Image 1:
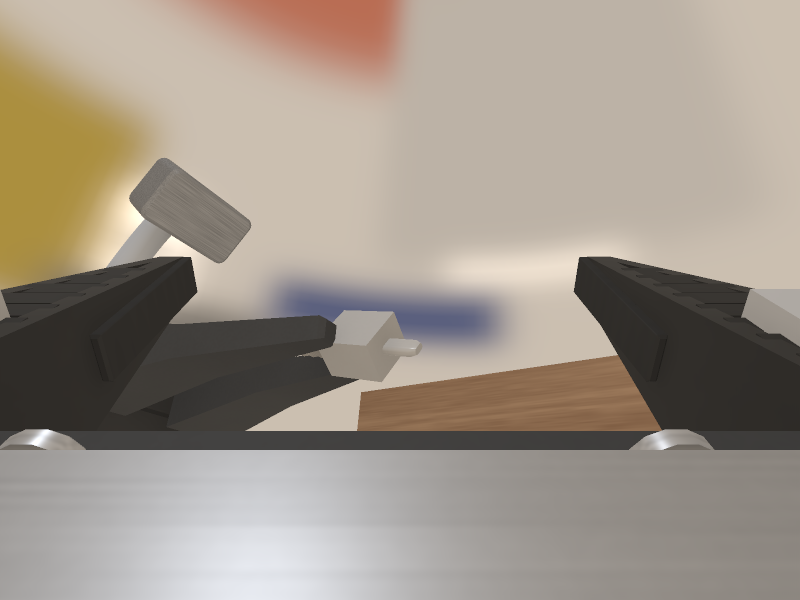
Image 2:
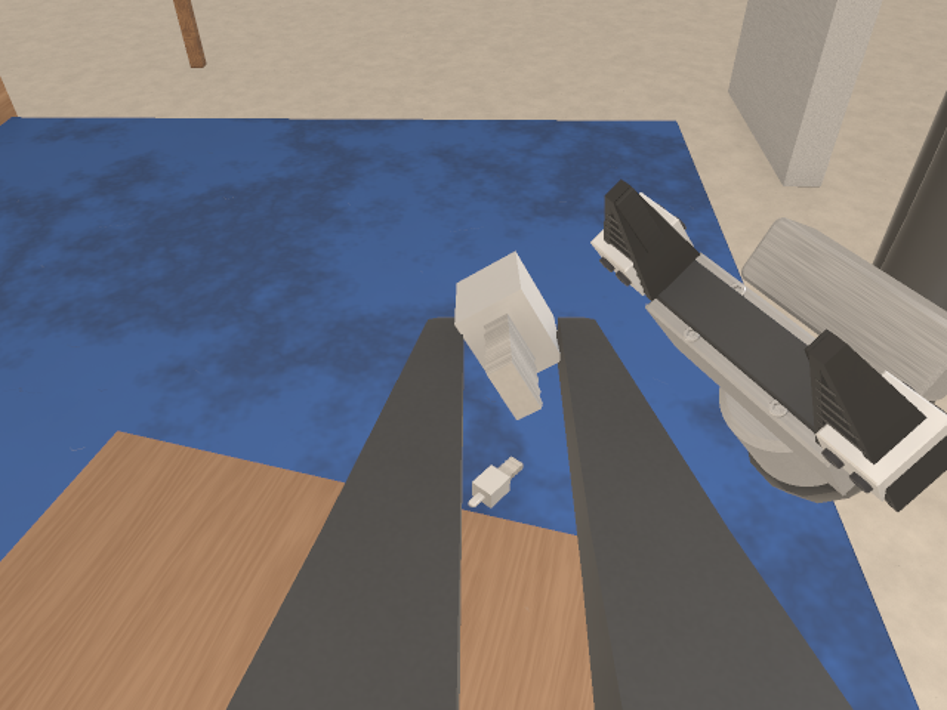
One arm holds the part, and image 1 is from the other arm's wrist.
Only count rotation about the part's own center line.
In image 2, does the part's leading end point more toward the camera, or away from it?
away

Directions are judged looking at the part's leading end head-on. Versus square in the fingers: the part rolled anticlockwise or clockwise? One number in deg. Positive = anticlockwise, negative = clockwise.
-30

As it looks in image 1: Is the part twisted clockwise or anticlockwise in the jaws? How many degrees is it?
30° clockwise

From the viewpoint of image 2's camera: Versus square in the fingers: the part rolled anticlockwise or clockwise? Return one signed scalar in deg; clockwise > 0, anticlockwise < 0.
-30
